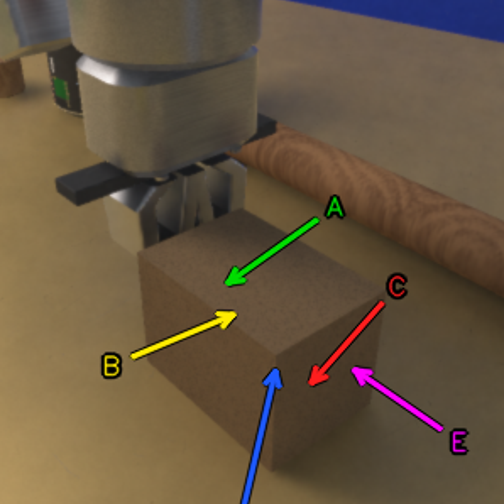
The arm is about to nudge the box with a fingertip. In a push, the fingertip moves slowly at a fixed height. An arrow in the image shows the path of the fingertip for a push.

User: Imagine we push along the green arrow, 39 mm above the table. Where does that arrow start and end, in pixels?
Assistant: From [316, 220] to [228, 282]

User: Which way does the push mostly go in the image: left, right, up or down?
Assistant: left

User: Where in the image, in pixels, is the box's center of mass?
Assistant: [255, 329]

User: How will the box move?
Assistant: It slides, and turns counterclockwise by about 25° (seen from above).
